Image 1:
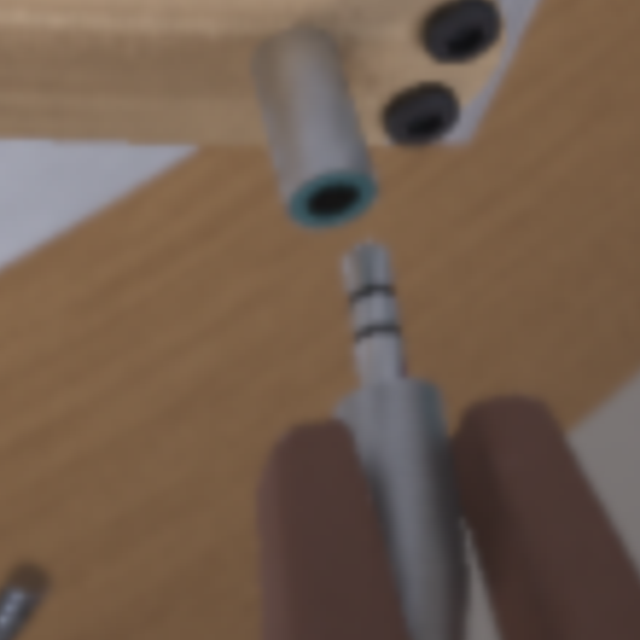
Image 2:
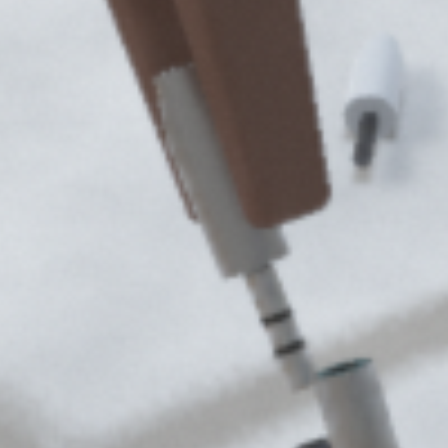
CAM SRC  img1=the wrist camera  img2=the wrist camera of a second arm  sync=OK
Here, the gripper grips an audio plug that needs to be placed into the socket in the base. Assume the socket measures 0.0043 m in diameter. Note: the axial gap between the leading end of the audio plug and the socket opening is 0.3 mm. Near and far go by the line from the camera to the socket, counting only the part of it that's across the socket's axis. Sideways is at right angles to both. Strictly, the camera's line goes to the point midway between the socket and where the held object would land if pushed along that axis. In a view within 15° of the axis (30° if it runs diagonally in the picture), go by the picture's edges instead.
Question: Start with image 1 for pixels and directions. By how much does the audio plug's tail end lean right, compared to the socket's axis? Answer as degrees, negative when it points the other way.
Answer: -5
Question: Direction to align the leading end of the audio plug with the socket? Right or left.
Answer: left
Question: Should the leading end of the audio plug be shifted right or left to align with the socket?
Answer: left
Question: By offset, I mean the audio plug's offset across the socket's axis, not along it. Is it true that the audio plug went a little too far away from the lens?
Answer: Yes
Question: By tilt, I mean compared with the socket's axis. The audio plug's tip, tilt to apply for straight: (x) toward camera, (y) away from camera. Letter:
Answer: y
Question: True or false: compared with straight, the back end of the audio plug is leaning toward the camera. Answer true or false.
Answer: false
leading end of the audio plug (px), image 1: (364, 251)
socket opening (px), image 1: (332, 199)
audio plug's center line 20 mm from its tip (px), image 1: (398, 476)
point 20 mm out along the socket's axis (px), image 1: (391, 419)
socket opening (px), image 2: (341, 368)
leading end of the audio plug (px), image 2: (305, 387)
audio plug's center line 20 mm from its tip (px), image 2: (235, 213)
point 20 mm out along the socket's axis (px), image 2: (289, 193)
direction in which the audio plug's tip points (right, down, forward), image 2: [0.35, 0.93, 0.12]
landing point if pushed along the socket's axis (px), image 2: (306, 389)
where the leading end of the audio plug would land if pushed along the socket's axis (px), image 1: (364, 249)
